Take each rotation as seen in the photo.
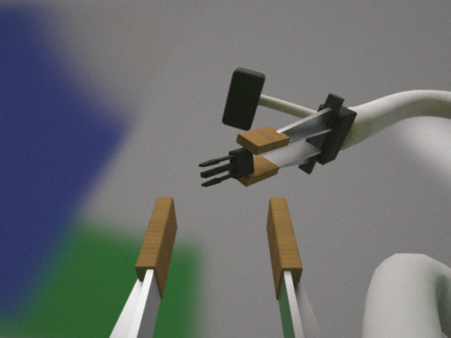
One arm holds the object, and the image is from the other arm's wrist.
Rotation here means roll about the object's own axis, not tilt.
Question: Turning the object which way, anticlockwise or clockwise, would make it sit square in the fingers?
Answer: clockwise

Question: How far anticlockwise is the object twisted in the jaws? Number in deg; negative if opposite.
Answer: 26
